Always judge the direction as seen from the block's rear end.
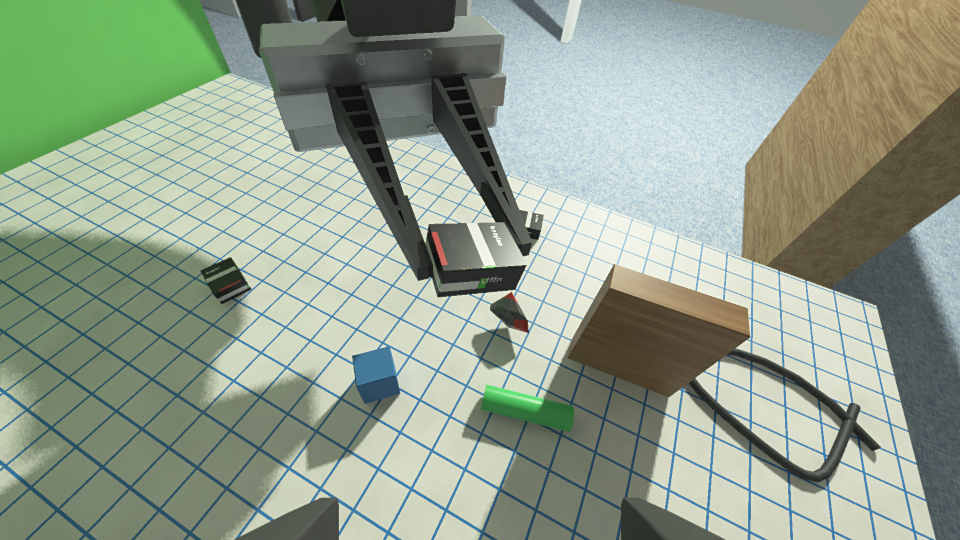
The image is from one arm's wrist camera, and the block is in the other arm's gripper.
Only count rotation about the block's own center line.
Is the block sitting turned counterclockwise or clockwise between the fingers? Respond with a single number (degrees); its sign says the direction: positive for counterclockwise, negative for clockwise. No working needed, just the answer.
10
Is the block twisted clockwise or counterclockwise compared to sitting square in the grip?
Counterclockwise
